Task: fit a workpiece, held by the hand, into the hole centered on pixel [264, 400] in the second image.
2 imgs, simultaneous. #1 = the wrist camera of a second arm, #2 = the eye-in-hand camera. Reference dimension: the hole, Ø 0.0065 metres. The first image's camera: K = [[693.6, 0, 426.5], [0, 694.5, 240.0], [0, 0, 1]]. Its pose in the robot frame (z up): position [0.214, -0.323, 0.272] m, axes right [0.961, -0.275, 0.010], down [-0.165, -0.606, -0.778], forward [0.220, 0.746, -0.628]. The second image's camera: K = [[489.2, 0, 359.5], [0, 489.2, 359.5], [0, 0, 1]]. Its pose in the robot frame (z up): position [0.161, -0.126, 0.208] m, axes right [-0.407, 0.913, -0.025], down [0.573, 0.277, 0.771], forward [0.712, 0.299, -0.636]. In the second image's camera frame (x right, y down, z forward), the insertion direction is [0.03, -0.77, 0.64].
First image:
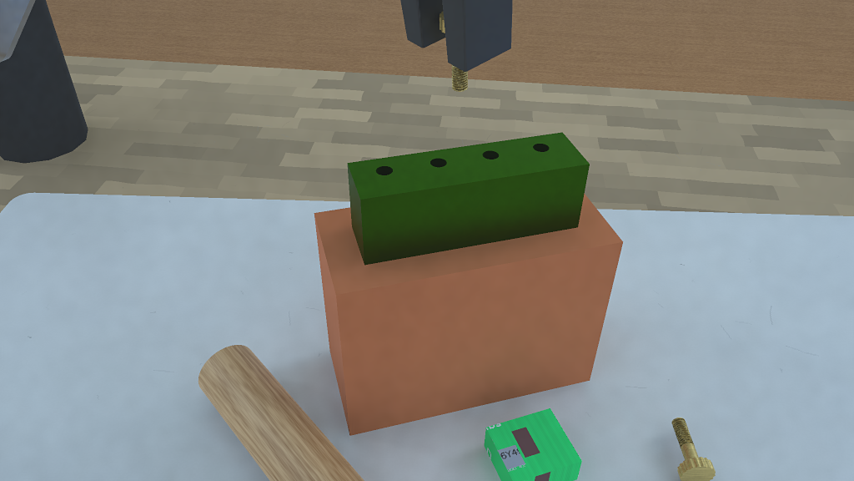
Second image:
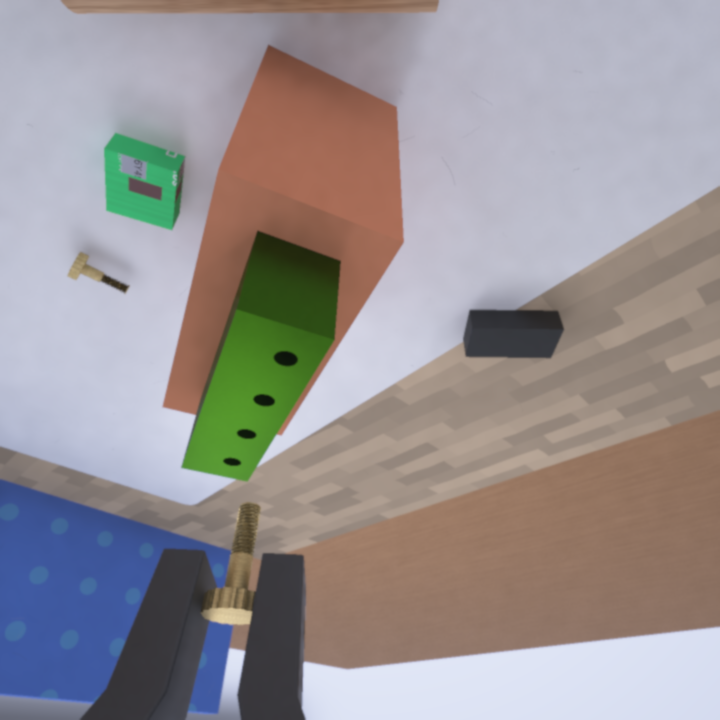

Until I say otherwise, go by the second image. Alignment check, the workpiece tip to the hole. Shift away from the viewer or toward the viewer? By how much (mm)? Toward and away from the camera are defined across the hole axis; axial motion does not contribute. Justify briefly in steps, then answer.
The second image: tip at [250, 506], hole at [264, 400]
The first image: tip at [459, 88], hole at [438, 162]
Let g be the gap along the axis, d the offset away from the second image's camera, and s the offset to the right in the second image
s ≈ 1.4 mm
In the second image it looks 29.1 mm out along the axis: 0.83 g + 0.55 d = 29.1
In the first image it looks 7.2 mm across the axis (right is positive): 0.89 d - 0.46 s = 7.2
Solving: g = 29.2 mm, d = 8.8 mm
Answer: 8.8 mm toward

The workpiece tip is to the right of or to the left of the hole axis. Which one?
right
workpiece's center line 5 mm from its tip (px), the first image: [459, 75]
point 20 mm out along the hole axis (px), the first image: [439, 116]
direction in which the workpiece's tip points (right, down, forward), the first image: [0.03, 0.77, 0.64]
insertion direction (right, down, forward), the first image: [-0.01, 0.78, 0.63]
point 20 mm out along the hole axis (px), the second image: [253, 461]
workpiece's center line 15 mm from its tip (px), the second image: [240, 562]
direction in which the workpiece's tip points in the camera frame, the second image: [0.02, -0.74, 0.67]
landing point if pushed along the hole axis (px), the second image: [266, 416]
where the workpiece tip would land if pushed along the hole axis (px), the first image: [456, 155]

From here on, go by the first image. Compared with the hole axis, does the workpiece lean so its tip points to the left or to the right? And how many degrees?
2° right
